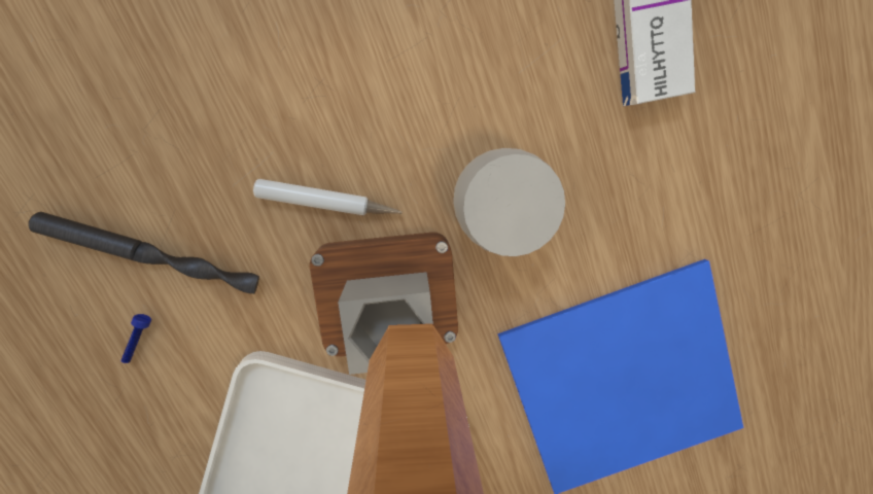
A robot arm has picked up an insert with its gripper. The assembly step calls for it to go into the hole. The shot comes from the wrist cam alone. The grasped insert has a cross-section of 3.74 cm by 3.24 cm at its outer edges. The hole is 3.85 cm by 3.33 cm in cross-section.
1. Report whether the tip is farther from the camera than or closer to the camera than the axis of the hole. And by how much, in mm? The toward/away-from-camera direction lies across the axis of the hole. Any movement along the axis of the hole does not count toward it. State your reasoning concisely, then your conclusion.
Tip at (411, 358), hole at (388, 334)
Gap along the axis ≈ 26.3 mm
Pushed straight in, it lands at (411, 333)
Its miss has a component of 1.3 px closer to the camera
Scale that way ≈ 1.85 px/mm
Offset = 1.3 / 1.85 = 0.7 mm
So: Closer, 0.7 mm

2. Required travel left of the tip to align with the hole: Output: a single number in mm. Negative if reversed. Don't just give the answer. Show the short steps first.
Tip at (411, 358), hole at (388, 334)
Gap along the axis ≈ 26.3 mm
Pushed straight in, it lands at (411, 333)
Its miss has a component of 22.2 px right
Scale that way ≈ 2.0 px/mm
Offset = 22.2 / 2.0 = 11.1 mm
So: 11.1

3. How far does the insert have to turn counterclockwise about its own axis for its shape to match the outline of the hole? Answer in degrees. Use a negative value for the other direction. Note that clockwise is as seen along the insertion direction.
5

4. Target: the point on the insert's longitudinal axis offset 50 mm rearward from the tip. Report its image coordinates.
(413, 430)

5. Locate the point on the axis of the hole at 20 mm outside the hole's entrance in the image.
(387, 352)

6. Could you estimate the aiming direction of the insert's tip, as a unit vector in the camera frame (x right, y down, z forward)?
[-0.07, -0.24, 0.97]

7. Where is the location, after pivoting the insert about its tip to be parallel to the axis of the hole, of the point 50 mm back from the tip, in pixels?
(413, 430)
